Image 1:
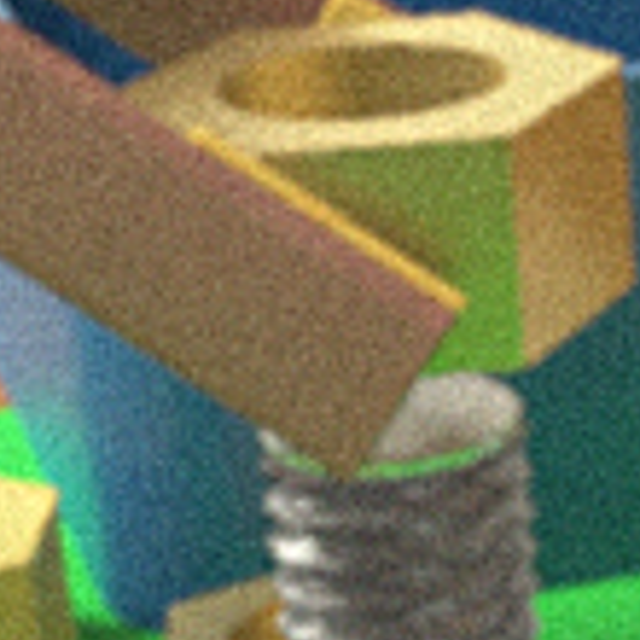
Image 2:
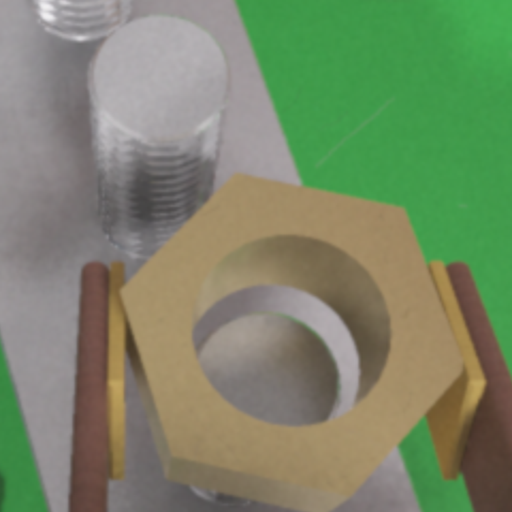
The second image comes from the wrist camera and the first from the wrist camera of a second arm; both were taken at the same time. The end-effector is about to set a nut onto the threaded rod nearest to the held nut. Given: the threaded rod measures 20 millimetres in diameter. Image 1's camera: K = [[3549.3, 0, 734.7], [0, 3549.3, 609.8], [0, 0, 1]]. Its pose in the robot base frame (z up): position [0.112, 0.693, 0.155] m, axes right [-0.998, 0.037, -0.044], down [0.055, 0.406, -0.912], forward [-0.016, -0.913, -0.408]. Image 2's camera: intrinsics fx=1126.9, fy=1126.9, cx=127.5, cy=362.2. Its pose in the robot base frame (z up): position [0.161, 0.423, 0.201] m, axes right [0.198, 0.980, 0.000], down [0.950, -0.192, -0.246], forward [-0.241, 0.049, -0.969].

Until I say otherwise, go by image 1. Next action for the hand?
It's lined up and straight, so guide it straight on.

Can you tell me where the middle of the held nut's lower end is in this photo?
(382, 307)

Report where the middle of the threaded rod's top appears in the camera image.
(391, 411)

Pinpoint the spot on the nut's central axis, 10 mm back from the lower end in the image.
(371, 175)

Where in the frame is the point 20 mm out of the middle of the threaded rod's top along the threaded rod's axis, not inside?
(368, 150)

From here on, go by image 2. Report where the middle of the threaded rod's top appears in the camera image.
(265, 382)

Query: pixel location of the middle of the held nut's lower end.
(271, 368)

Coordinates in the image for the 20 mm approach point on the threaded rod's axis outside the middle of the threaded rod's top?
(287, 340)

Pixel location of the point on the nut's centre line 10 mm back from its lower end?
(282, 346)

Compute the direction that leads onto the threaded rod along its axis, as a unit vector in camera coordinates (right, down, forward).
[0.00, 0.25, 0.97]

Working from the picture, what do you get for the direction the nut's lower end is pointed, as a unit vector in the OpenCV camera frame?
[0.00, 0.25, 0.97]

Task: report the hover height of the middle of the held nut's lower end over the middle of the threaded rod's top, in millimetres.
8

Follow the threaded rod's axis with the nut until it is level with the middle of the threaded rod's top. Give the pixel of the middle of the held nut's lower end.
(263, 383)

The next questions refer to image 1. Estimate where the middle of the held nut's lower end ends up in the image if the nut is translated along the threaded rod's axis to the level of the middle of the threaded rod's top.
(391, 410)

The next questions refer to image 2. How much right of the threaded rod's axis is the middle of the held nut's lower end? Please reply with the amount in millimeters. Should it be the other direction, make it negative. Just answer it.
0
